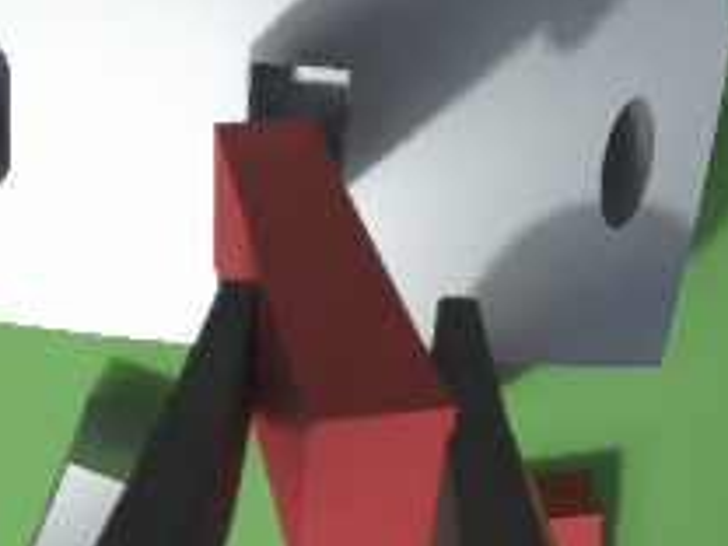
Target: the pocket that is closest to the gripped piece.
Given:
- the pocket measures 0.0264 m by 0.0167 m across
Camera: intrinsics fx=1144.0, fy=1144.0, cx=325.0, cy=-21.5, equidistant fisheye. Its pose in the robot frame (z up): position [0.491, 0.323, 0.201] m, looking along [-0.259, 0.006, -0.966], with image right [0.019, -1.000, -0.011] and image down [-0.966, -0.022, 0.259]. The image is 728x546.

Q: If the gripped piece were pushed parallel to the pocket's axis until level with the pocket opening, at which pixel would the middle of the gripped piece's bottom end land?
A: (264, 164)

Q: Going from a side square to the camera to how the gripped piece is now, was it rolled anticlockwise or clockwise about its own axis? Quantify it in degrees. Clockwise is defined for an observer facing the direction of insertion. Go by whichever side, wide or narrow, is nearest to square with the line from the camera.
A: 19° clockwise

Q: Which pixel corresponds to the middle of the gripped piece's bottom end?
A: (260, 191)

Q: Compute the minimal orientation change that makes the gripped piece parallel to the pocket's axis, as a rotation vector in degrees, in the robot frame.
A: [-13, 3, 0]

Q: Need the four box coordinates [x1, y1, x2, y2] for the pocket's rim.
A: [242, 62, 355, 217]

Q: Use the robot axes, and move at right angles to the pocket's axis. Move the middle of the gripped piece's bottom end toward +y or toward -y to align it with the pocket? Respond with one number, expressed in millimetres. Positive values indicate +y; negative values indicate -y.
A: -5

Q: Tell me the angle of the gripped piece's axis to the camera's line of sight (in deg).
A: 30

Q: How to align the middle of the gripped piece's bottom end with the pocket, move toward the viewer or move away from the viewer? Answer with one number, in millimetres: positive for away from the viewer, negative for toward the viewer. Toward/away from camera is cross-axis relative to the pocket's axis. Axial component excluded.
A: -5

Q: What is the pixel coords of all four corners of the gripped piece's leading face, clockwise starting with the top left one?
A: (214, 121), (312, 118), (304, 256), (211, 261)

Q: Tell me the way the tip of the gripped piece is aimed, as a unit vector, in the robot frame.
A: [0.04, 0.22, -0.97]

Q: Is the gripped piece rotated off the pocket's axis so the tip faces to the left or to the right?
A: left

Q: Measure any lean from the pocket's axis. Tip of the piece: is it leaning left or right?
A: Left.

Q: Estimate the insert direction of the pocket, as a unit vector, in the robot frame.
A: [0.00, 0.00, -1.00]

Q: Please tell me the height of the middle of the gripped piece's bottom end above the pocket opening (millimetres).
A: 11

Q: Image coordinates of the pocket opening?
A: (297, 142)

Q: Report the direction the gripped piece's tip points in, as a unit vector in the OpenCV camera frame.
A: [-0.21, -0.30, 0.93]

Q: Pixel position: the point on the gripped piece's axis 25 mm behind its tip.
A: (290, 275)

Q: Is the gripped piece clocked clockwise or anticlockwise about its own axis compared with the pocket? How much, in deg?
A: 2° anticlockwise

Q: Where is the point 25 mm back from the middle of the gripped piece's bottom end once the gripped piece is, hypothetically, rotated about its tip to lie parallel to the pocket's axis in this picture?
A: (249, 270)

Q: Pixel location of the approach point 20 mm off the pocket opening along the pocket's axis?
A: (292, 195)
